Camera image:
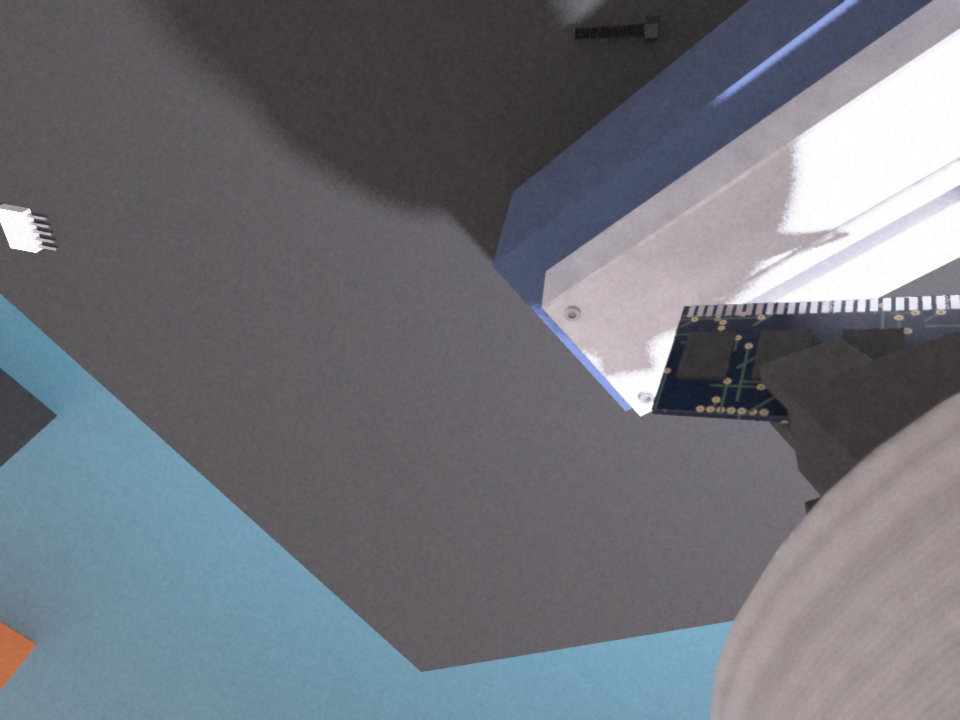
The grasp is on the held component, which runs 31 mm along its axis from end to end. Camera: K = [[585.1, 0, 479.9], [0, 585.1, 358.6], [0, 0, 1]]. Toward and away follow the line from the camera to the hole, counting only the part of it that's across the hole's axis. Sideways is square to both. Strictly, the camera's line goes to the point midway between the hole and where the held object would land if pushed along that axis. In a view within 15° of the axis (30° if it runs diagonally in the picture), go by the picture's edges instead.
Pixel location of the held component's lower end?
(808, 303)
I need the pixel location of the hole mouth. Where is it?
(834, 261)
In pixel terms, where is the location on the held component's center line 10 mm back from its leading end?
(804, 336)
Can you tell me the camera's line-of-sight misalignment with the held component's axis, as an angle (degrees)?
41°
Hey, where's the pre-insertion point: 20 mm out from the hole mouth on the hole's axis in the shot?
(870, 308)
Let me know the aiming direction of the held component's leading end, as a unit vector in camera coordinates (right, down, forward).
[0.41, -0.71, 0.57]
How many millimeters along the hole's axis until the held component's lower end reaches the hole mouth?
13.1 mm
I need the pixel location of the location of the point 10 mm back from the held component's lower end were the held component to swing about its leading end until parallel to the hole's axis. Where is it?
(824, 329)
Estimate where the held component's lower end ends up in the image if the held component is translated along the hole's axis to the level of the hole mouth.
(790, 273)
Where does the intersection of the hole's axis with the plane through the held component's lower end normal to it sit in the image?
(857, 291)
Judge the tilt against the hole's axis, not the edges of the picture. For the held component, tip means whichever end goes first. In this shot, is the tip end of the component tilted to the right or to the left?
It's tilted to the right.
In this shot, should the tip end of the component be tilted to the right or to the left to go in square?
It should be tilted to the left.
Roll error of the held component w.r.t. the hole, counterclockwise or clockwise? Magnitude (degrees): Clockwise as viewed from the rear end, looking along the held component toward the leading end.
clockwise, 20°
